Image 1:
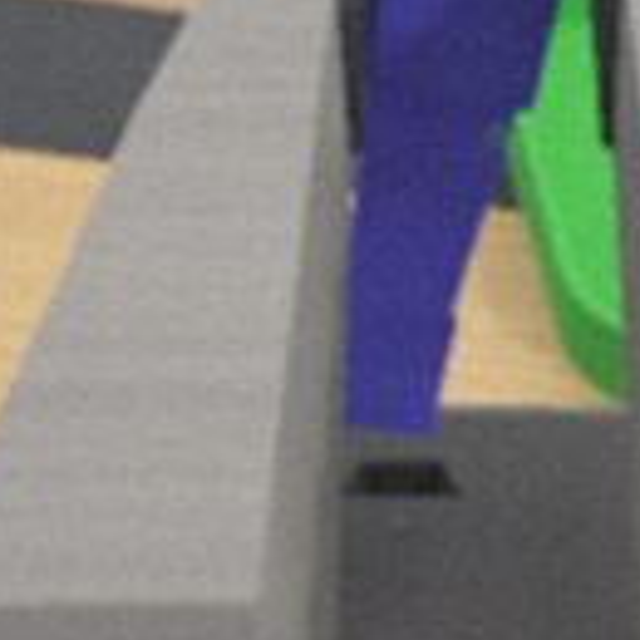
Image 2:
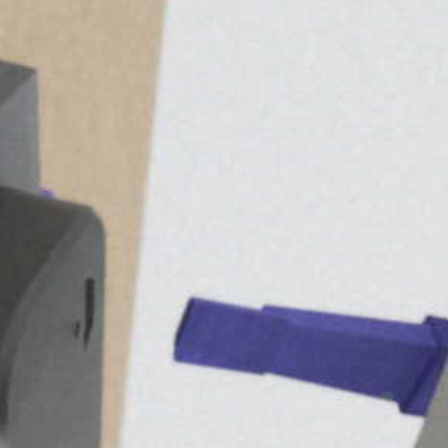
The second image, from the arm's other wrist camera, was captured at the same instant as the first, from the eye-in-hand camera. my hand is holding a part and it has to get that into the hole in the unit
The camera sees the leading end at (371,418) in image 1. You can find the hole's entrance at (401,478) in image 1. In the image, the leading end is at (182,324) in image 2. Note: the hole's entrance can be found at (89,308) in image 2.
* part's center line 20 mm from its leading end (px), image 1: (413,224)
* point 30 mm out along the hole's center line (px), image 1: (387,269)
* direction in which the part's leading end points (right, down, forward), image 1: [-0.19, 0.90, 0.39]
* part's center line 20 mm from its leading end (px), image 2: (326,349)
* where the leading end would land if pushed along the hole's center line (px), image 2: (85,303)
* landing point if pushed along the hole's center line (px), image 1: (377,495)
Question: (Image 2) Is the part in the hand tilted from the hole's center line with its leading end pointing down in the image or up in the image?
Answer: down
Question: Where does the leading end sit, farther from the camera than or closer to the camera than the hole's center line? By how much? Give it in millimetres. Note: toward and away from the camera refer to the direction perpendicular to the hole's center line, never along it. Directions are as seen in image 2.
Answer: 2.7 mm closer
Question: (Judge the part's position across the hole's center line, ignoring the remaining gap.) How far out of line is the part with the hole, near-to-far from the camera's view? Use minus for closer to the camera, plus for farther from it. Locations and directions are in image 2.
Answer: -2.7 mm
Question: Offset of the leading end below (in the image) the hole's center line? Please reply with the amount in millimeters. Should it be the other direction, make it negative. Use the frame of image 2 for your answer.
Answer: -0.5
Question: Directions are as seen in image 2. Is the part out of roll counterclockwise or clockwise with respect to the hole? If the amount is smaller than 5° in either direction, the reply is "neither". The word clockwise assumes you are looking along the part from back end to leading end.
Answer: neither
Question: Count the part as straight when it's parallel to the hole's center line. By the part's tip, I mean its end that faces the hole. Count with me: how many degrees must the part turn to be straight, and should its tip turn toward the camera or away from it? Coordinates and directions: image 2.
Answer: 22 degrees, away from the camera.
